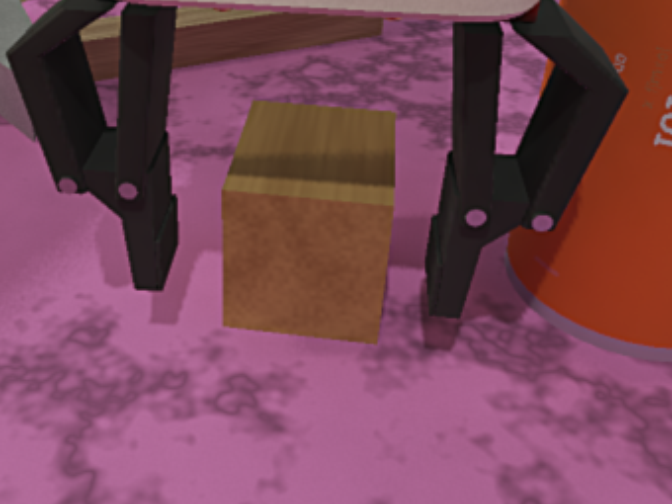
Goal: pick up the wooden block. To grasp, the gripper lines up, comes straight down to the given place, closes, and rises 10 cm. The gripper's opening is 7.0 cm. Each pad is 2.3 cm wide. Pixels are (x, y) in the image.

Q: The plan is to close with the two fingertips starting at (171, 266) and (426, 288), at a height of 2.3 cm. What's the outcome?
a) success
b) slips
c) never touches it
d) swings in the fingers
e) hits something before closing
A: a
